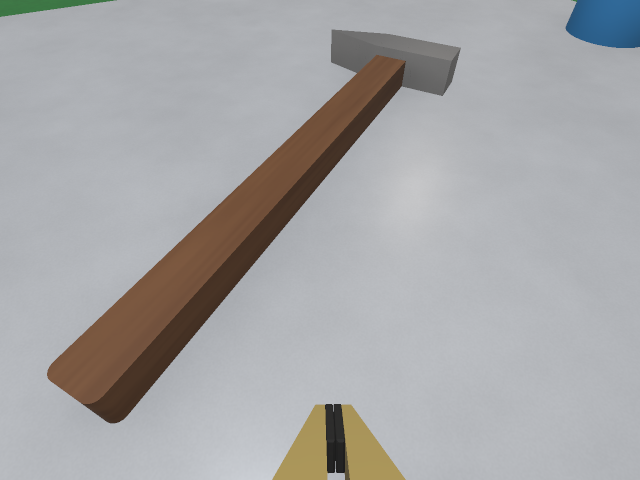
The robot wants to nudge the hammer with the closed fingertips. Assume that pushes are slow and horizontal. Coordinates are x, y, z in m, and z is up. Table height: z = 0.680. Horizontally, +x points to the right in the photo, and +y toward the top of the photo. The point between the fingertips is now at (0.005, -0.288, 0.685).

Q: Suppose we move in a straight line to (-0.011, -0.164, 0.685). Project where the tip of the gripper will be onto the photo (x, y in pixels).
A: (296, 153)

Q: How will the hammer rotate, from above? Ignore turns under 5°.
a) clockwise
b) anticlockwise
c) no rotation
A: a
